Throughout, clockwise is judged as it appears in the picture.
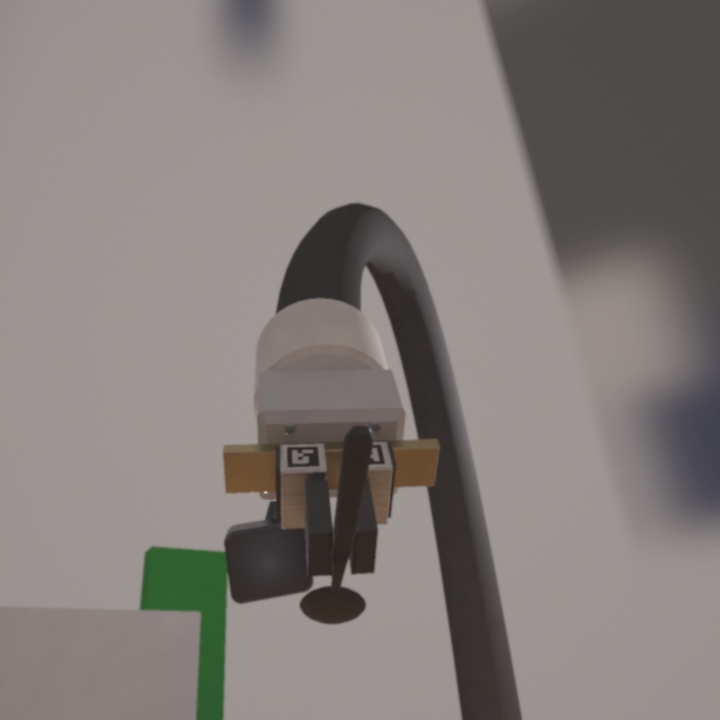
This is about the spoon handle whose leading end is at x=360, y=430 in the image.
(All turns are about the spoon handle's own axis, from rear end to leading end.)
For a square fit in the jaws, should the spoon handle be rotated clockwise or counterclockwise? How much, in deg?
counterclockwise, 6°
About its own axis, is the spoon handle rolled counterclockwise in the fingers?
no
